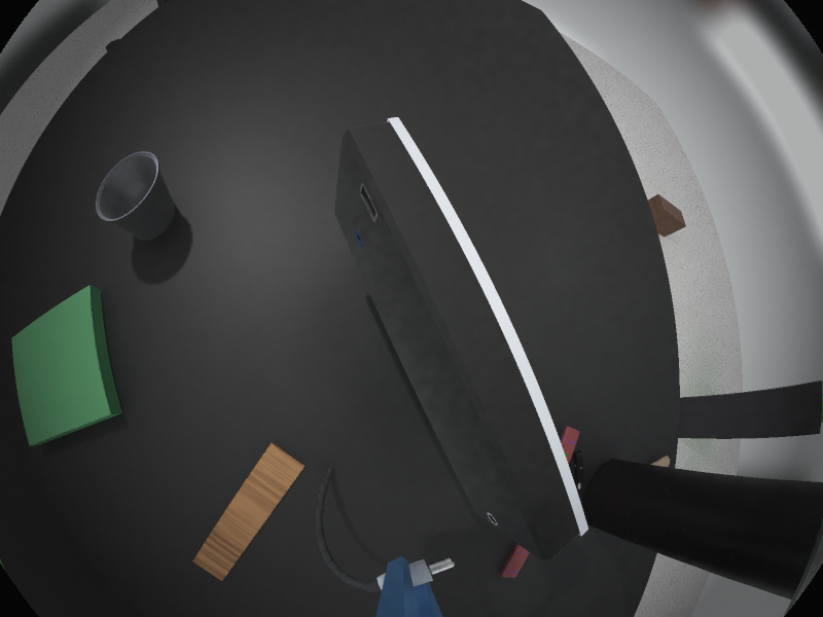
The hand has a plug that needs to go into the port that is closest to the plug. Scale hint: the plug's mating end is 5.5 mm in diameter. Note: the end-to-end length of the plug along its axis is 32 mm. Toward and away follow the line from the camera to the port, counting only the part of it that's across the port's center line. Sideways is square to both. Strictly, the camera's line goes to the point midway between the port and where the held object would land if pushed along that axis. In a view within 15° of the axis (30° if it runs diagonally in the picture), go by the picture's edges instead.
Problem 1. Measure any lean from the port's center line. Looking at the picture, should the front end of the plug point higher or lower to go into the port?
higher
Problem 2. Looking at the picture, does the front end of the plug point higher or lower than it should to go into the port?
lower
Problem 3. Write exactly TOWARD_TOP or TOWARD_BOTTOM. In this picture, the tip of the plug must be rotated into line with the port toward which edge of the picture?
TOWARD_TOP
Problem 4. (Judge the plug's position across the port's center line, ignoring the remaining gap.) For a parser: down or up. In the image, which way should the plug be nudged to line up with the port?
up
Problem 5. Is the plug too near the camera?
Yes
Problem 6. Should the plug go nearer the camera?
No
